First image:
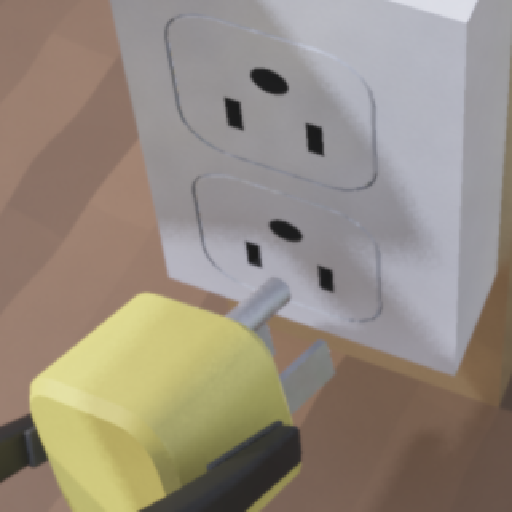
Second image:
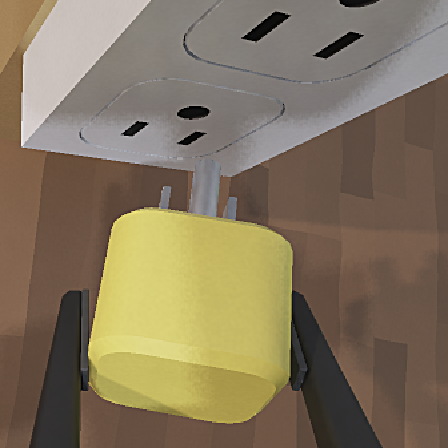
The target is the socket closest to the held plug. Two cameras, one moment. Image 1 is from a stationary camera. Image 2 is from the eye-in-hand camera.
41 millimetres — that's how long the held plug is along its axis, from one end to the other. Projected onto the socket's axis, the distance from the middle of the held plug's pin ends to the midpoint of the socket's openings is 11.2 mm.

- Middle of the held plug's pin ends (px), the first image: (290, 318)
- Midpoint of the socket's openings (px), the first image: (287, 250)
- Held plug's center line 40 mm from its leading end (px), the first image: (110, 478)
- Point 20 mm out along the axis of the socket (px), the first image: (237, 355)
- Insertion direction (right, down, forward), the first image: [0.39, -0.76, 0.53]
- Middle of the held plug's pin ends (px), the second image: (202, 184)
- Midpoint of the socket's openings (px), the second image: (176, 124)
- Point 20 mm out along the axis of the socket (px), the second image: (179, 227)
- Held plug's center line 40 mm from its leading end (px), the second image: (179, 386)
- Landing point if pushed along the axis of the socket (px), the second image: (200, 128)
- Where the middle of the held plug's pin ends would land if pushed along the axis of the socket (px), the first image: (317, 260)
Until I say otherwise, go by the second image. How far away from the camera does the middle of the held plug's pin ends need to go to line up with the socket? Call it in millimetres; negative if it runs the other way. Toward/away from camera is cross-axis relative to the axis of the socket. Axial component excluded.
-2.8
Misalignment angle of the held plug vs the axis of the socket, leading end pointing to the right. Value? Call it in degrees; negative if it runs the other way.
7
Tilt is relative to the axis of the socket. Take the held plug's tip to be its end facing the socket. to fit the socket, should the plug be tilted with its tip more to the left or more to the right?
left
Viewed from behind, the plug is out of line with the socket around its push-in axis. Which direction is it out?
Counterclockwise
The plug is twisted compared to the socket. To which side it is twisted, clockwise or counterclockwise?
Counterclockwise
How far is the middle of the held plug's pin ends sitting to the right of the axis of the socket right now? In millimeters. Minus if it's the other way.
4.4
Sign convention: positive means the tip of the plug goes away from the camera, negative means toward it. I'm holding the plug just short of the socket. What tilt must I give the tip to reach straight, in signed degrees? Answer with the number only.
-20
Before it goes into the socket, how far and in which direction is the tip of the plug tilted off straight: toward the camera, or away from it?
20° away from the camera
